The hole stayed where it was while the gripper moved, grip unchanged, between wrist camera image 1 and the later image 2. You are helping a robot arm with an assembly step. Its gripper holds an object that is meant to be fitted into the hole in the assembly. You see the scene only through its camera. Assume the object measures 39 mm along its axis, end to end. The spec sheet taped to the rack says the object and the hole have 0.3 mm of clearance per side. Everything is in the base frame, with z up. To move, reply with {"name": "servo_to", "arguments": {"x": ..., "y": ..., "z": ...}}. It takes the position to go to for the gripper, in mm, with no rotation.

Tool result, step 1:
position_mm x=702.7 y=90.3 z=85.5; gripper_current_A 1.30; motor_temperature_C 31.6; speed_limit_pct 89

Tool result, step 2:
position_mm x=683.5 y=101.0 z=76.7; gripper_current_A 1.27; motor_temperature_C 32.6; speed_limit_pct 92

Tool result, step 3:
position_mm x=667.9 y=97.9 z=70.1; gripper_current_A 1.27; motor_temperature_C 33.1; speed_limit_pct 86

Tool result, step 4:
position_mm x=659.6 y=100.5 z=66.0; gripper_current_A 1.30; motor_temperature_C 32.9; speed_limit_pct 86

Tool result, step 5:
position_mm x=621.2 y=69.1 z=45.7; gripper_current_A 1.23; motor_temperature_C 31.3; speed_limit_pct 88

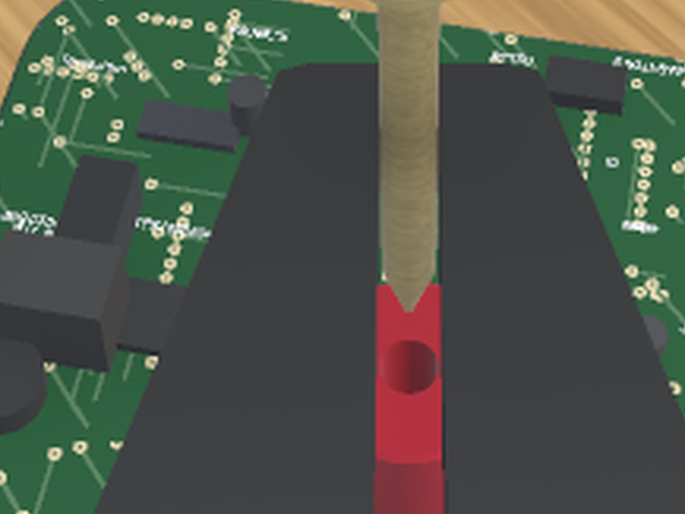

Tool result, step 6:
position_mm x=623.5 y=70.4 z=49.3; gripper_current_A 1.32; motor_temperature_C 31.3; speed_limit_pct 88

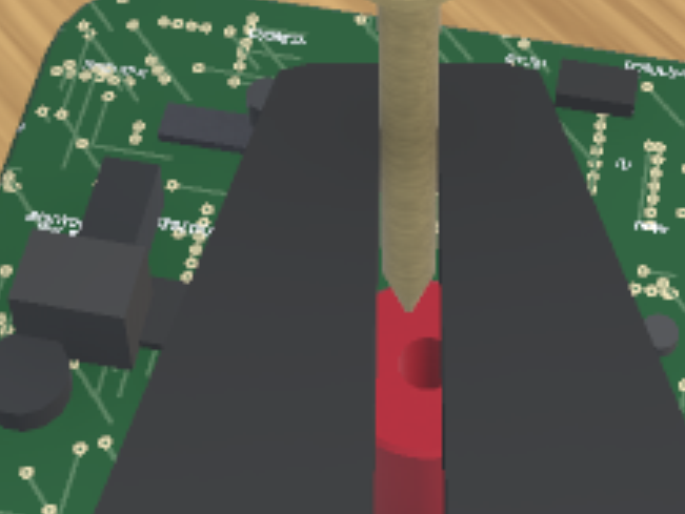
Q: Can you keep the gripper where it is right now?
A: {"name": "servo_to", "arguments": {"x": 623.5, "y": 70.4, "z": 49.3}}
